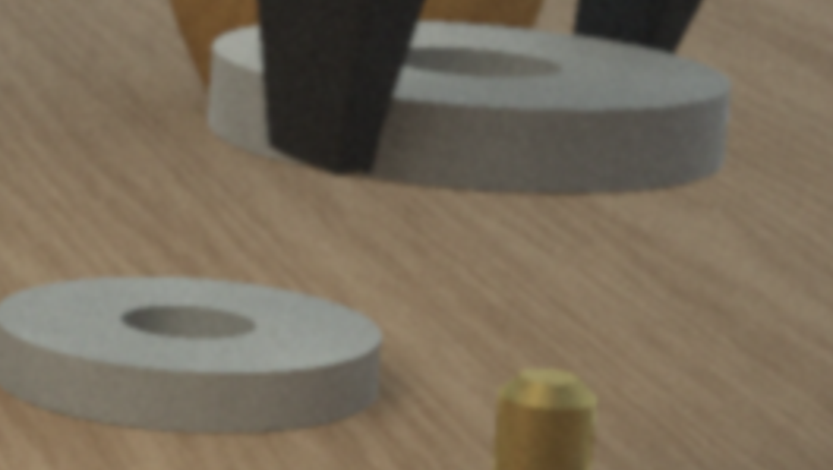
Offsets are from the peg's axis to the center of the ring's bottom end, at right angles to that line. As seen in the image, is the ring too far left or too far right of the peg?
Too far left
